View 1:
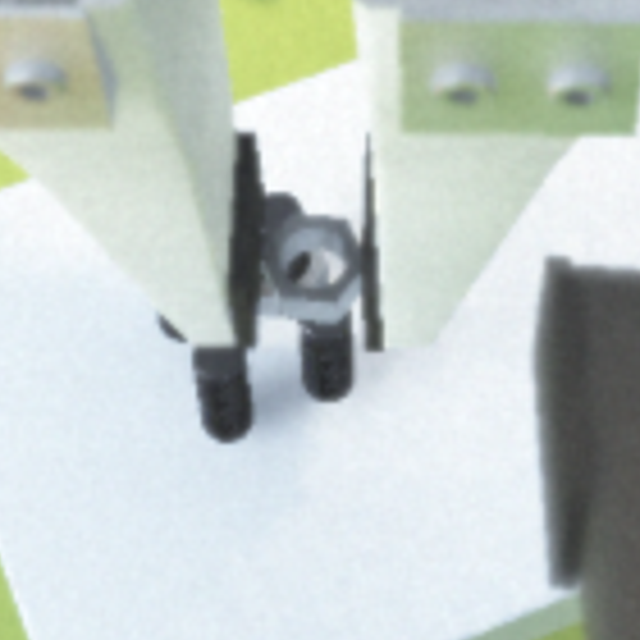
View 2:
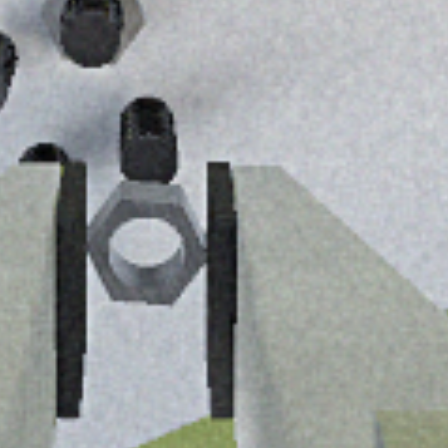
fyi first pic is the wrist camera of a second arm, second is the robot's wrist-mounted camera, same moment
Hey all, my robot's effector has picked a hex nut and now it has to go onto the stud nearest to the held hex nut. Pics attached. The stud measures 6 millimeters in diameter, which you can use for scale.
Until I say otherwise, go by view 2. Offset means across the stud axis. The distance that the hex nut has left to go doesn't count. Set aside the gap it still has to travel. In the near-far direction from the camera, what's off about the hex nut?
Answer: It's too far from the camera.

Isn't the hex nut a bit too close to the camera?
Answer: No

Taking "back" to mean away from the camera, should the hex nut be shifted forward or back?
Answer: forward
